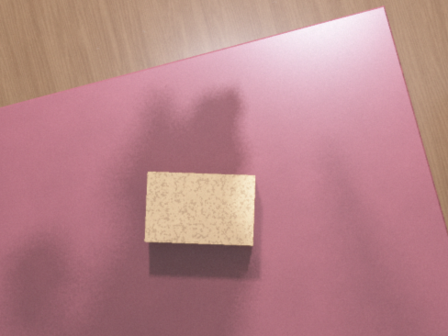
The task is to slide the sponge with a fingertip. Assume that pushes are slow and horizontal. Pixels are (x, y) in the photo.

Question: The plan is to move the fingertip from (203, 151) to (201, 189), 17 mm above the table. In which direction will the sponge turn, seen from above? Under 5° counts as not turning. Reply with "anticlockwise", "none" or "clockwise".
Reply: none

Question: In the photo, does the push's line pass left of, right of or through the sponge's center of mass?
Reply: Through it

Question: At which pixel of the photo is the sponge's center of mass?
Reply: (201, 209)

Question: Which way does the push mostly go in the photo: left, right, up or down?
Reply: down
